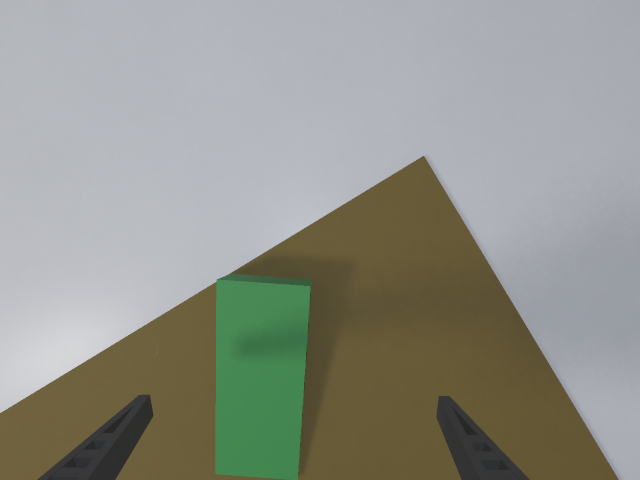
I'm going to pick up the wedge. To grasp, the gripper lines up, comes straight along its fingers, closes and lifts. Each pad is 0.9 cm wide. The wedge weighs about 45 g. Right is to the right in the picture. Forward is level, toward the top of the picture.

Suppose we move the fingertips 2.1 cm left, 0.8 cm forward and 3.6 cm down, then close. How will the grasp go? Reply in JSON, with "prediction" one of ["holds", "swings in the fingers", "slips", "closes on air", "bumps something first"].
{"prediction": "holds"}
